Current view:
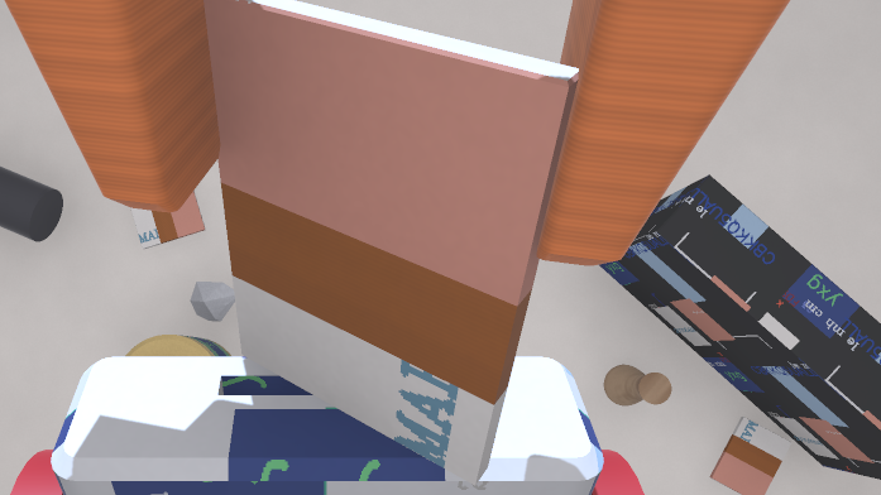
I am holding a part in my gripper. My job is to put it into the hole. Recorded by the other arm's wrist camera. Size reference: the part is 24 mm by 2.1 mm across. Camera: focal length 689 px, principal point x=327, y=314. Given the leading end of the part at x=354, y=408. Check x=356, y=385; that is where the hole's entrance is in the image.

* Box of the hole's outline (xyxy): [217, 375, 495, 395]
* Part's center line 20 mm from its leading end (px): x=361, y=209
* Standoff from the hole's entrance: 0.3 mm
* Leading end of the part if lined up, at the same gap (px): x=356, y=383
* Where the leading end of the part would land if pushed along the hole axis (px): x=354, y=410

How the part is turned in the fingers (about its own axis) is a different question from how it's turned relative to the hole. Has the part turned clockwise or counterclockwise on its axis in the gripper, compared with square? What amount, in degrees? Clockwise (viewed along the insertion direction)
24 degrees clockwise

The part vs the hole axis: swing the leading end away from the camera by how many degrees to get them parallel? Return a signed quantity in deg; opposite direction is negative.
-1

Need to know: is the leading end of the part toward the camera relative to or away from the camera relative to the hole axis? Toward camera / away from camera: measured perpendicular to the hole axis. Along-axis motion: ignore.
Toward

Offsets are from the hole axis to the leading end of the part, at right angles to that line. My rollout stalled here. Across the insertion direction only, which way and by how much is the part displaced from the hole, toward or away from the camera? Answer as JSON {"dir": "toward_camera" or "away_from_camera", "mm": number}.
{"dir": "toward_camera", "mm": 3.0}

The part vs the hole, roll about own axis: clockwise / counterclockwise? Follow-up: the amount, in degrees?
37 degrees clockwise

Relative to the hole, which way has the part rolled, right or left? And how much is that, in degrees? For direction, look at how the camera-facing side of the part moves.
37 degrees left
